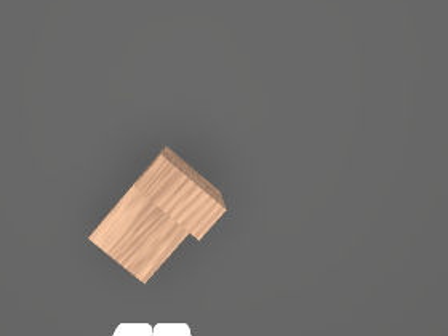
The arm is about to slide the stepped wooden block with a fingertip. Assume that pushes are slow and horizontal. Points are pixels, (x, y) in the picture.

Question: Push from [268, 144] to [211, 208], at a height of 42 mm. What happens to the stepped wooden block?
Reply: It slides, and turns clockwise by about 15° (seen from above).
